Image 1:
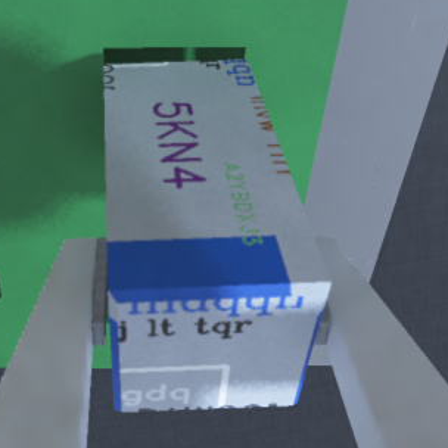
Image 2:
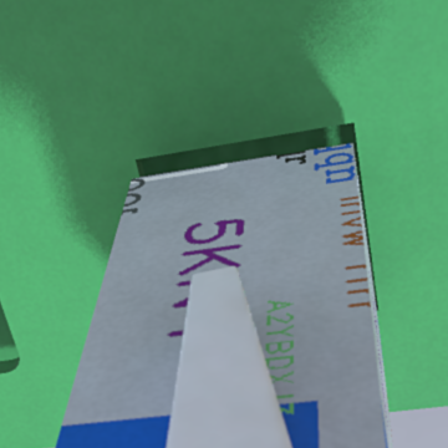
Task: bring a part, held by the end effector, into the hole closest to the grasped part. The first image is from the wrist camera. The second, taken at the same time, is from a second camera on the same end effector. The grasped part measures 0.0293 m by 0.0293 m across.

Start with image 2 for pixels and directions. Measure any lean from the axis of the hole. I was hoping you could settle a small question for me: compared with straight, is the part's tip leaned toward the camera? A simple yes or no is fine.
Yes
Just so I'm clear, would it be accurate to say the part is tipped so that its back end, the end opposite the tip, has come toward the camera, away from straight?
No
